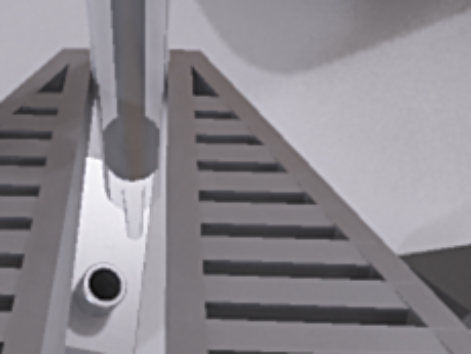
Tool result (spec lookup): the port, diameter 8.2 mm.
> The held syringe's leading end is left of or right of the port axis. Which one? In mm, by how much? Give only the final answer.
0 mm
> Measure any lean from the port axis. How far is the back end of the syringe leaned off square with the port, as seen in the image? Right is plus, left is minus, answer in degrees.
-17°
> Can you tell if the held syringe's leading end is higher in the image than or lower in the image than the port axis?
higher
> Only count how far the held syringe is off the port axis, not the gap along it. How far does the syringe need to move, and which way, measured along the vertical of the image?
4 mm toward the bottom
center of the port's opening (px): [105, 284]
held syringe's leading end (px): [134, 232]
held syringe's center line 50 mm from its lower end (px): [130, 107]
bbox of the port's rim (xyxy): [87, 267, 122, 301]
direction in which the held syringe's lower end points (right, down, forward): [0.04, 0.51, 0.86]
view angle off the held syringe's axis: 22°
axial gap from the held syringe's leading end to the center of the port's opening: 24 mm
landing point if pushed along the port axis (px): [105, 268]
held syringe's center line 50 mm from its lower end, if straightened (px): [227, 117]
